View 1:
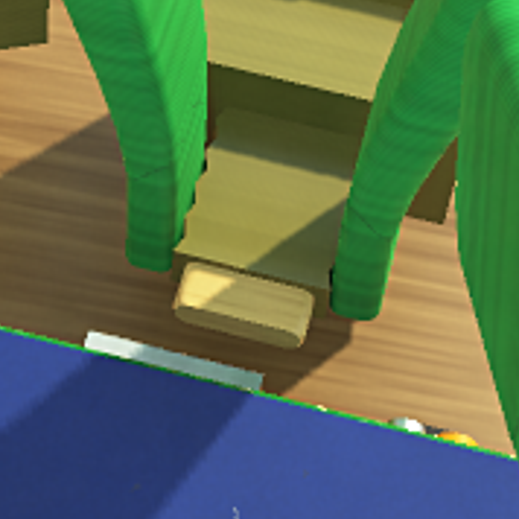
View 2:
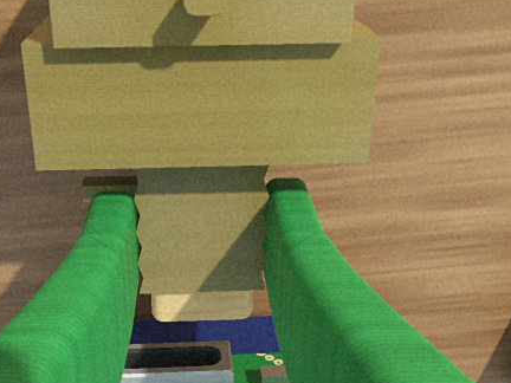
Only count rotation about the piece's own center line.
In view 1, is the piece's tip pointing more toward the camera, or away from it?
toward
